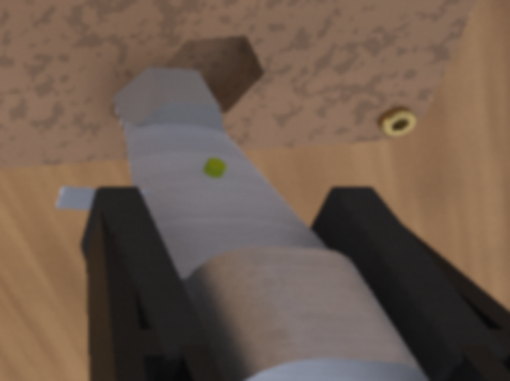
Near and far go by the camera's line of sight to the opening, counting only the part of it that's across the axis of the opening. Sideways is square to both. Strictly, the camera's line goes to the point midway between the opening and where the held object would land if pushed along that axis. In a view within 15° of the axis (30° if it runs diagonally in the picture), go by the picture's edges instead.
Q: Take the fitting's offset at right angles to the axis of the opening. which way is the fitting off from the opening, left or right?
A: left
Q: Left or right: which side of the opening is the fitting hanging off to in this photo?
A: left
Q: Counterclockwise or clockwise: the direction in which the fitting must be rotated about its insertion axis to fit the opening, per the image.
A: counterclockwise
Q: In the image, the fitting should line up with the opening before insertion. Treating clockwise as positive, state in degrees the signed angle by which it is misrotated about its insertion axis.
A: +10.0°
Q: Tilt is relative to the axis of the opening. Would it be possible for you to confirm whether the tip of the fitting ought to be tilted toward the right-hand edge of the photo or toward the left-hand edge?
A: It ought to be tilted toward the left-hand edge.
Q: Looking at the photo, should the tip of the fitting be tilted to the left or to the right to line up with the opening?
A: To the left.
